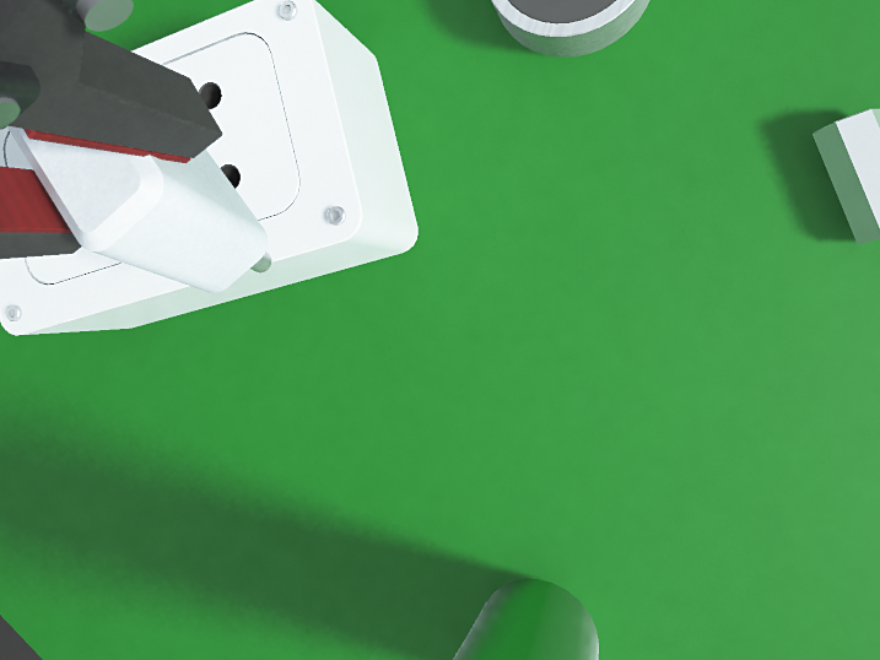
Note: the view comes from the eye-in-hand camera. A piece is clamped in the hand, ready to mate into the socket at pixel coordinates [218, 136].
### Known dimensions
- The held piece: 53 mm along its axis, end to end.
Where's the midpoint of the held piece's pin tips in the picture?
(237, 227)
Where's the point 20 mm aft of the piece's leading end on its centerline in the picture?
(185, 199)
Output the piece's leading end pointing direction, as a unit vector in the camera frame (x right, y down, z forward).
[0.32, 0.17, 0.93]
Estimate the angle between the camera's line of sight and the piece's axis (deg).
31
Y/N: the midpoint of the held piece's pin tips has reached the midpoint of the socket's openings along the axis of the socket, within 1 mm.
No
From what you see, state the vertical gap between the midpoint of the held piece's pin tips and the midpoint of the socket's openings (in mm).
13.6
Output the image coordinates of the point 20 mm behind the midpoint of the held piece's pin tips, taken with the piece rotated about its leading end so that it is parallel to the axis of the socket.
(184, 217)
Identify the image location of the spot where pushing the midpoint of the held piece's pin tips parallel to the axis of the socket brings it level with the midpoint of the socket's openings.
(266, 232)
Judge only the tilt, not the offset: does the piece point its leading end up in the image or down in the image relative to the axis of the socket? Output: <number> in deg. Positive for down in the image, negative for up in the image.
9
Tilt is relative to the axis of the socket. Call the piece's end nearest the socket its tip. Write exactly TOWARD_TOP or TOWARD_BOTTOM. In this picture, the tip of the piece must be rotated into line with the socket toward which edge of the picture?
TOWARD_TOP
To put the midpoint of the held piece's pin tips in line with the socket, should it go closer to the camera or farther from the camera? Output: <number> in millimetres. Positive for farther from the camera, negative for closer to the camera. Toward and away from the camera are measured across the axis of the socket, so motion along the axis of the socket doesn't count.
17.4
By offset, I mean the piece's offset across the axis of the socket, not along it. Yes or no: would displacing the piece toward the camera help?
No
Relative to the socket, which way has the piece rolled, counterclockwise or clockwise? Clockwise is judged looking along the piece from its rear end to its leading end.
Counterclockwise
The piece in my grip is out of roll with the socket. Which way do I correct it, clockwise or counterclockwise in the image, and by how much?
Clockwise, by 26°.
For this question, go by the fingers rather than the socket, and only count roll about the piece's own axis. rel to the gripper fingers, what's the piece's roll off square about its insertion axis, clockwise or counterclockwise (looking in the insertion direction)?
counterclockwise
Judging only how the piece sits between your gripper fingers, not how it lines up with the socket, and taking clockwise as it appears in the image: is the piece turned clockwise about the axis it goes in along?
No
